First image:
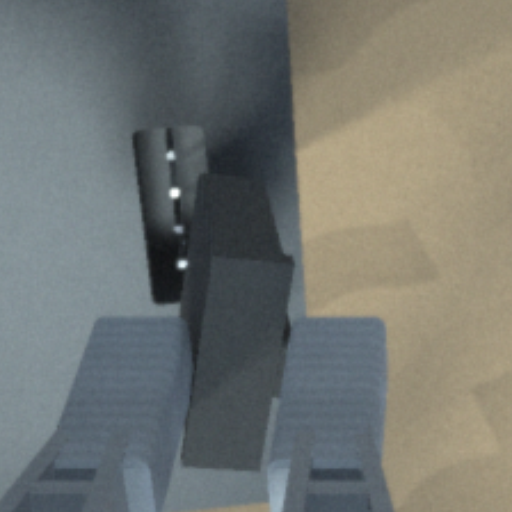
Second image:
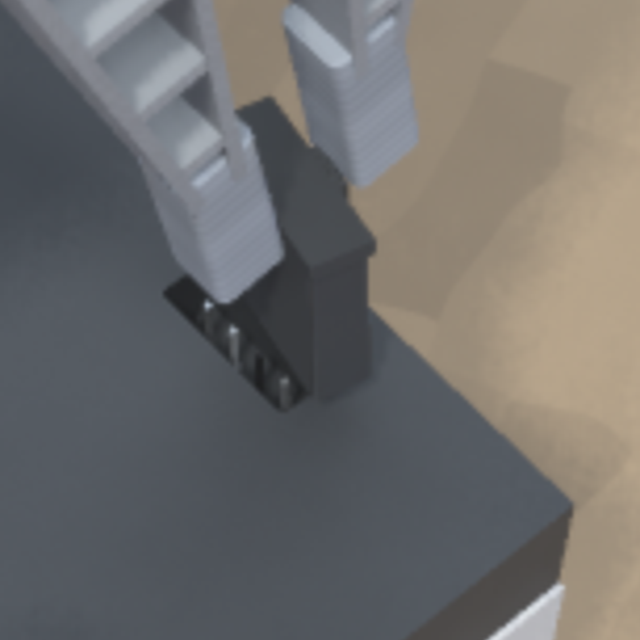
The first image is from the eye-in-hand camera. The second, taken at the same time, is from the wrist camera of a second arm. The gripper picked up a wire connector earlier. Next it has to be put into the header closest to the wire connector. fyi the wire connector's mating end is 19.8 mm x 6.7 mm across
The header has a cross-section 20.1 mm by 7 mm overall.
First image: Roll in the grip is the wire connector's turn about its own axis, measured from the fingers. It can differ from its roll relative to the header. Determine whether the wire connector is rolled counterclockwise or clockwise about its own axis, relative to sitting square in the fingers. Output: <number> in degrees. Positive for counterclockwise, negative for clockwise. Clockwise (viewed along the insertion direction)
-12

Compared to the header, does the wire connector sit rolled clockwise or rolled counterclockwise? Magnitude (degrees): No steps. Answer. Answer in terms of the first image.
clockwise, 13°

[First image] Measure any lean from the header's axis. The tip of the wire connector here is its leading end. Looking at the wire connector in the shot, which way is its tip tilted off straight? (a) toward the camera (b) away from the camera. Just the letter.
b

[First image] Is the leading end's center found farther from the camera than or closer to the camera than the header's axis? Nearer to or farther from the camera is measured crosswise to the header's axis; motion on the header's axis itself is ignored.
farther

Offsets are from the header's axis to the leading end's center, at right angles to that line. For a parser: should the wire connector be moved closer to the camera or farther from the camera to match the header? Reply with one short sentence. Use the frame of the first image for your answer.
It should be moved closer to the camera.

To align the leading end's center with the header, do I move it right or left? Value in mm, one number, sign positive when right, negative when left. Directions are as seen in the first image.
-4
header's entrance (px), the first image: (177, 218)
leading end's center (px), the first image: (218, 265)
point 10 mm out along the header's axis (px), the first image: (179, 266)
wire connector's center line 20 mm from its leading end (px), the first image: (235, 357)
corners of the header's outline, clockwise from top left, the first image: (130, 130), (203, 125), (220, 299), (152, 305)
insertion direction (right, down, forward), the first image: [-0.18, -0.52, 0.83]
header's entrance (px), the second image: (245, 335)
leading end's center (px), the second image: (298, 325)
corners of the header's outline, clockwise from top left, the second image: (159, 292), (209, 257), (333, 378), (282, 415)
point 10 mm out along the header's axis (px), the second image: (243, 279)
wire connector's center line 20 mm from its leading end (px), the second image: (291, 194)
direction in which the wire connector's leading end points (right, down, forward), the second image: [-0.03, 0.50, 0.86]
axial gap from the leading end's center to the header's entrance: 3 mm
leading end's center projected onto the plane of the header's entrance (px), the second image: (298, 341)
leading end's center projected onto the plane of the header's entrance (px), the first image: (217, 251)

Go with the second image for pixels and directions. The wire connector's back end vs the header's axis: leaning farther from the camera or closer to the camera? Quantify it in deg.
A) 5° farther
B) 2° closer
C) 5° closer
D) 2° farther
A
